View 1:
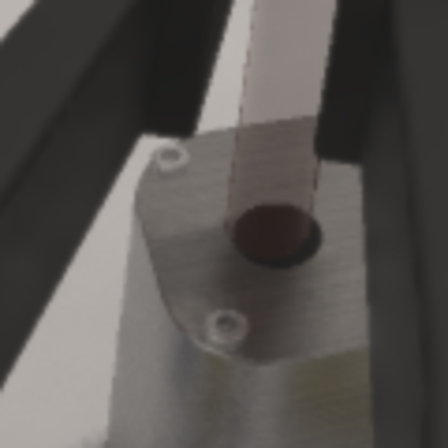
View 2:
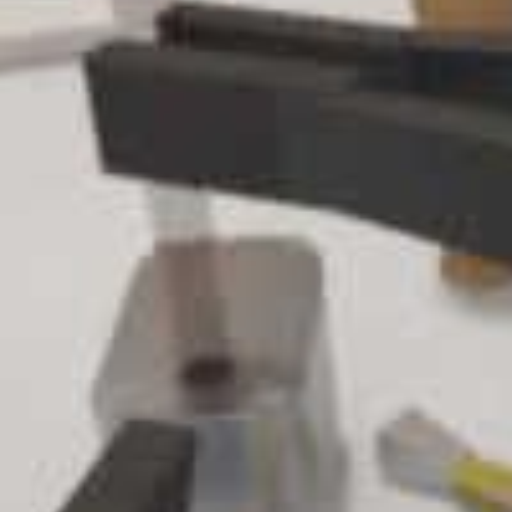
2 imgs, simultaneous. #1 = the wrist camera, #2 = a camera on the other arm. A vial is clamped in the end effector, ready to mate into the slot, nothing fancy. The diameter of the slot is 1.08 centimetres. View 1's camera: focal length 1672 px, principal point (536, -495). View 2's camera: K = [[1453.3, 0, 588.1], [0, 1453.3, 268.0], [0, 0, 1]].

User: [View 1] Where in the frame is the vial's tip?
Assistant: (266, 230)
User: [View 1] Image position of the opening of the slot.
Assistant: (277, 235)
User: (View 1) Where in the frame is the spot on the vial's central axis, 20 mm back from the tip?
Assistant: (286, 91)
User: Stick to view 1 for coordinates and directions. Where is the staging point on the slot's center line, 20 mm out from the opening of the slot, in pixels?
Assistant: (298, 97)
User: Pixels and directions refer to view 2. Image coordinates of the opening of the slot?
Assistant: (206, 371)
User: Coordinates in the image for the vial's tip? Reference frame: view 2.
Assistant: (206, 369)
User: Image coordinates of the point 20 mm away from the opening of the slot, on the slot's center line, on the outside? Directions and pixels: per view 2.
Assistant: (191, 276)
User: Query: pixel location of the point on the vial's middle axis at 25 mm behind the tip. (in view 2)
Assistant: (186, 249)
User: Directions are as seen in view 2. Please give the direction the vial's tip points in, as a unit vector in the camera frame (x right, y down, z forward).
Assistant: [0.01, 0.87, 0.49]
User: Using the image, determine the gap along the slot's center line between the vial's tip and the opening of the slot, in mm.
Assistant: 1.4
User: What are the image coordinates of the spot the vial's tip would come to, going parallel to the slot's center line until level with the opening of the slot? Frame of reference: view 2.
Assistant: (207, 375)
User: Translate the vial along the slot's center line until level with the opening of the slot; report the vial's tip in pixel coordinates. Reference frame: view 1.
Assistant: (265, 239)
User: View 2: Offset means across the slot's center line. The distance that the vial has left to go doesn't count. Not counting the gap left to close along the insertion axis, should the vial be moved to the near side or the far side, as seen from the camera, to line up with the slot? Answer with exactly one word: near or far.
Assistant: far
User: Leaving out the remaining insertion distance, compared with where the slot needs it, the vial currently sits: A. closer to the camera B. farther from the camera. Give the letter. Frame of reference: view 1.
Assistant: A
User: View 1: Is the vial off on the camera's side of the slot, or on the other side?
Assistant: the camera's side
